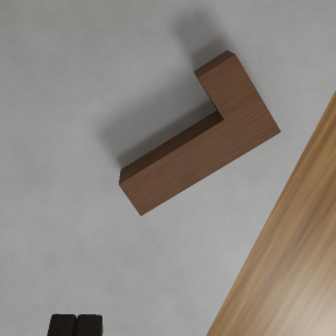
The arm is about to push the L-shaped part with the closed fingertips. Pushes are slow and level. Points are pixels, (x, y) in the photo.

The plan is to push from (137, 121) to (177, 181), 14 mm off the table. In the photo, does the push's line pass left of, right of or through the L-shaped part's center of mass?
Left of it

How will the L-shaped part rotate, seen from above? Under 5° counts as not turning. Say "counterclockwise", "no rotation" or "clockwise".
counterclockwise
